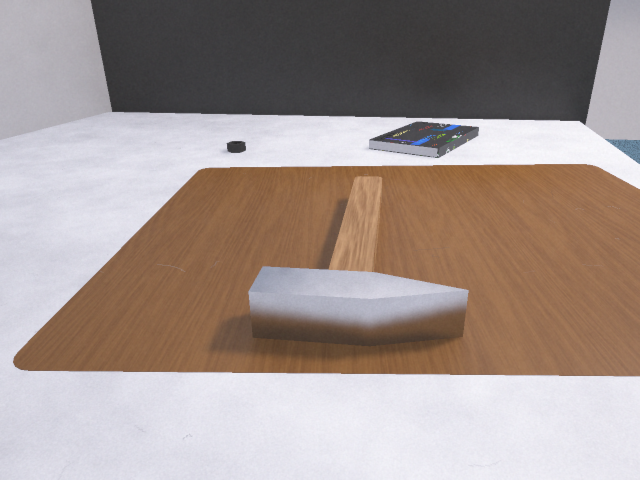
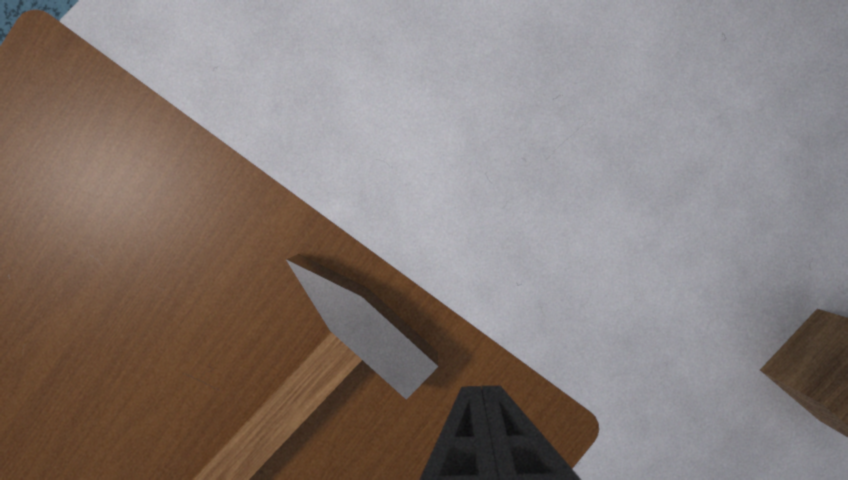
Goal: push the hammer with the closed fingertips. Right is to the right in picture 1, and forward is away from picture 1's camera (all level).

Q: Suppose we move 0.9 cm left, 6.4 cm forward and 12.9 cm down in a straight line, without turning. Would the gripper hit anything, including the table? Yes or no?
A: No
